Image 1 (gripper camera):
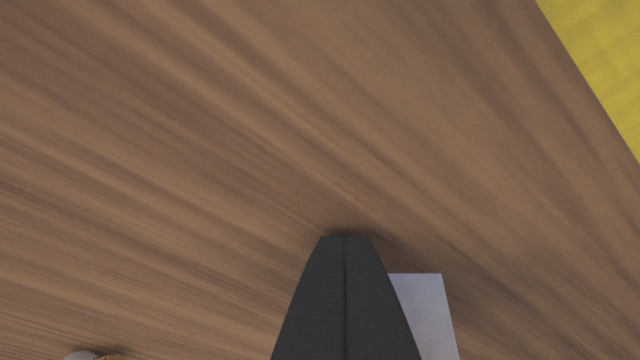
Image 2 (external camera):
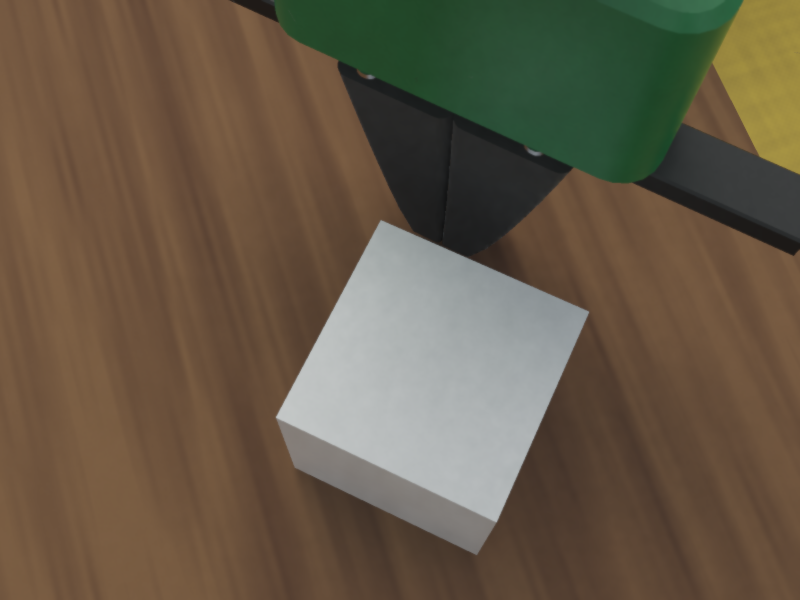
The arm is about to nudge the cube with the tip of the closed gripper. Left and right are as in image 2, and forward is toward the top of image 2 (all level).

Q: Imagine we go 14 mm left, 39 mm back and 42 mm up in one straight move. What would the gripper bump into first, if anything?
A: The cube
